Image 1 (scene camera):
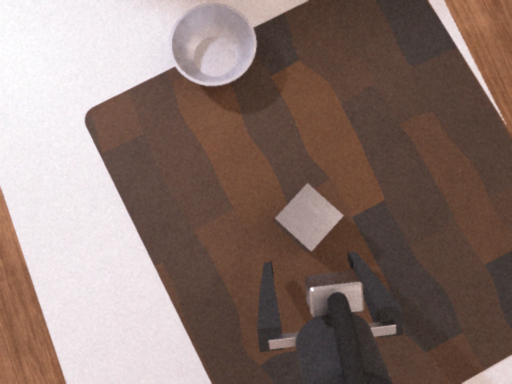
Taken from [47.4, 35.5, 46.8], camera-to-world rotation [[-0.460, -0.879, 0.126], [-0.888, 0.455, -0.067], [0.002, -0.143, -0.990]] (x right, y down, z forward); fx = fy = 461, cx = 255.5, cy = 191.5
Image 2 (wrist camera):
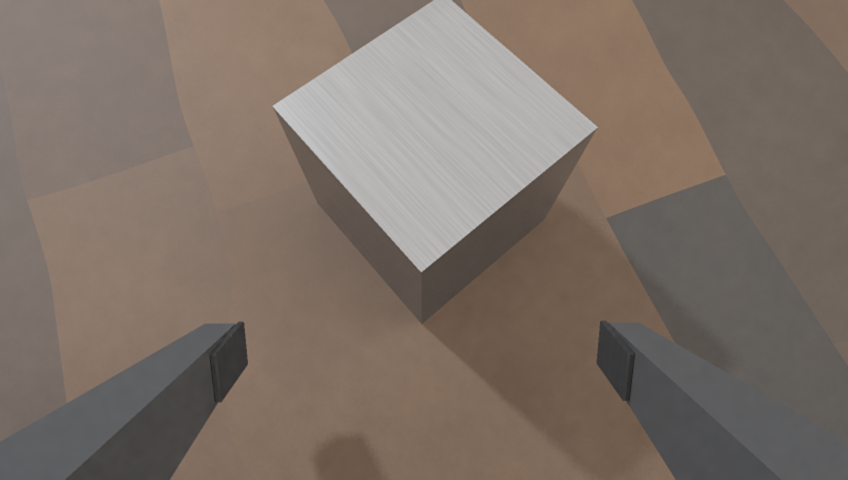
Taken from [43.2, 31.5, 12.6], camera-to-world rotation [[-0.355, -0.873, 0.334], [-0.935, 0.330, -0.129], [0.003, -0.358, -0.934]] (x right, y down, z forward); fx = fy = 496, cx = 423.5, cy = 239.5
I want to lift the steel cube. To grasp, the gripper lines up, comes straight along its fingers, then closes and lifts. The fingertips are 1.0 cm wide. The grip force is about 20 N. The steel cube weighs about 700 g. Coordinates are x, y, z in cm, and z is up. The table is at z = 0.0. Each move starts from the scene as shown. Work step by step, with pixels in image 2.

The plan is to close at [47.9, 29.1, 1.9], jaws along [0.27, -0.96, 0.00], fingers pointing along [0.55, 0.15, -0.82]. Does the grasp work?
Open fingertips: [316, 281] and [560, 118]
Their height above the table: 1.9 cm
Way in: clear.
The fingers overlap it by 3.1 cm from their tips.
Width at the pads: 4.5 cm
Once gripped, the pads press on it head-on.
Weight: about 700 g
Center of mass: [431, 172]
The pads can hold that.
Answer: Yes

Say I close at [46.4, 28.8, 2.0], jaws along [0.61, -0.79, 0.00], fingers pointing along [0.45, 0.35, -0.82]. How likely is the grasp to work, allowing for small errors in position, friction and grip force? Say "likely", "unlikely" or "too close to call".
Open fingertips: [402, 386] and [557, 130]
Their height above the table: 2.0 cm
Way in: clear.
The fingers overlap it by 2.0 cm from their tips.
They meet a corner or a slope.
That's too steep for friction to hold.
Answer: unlikely
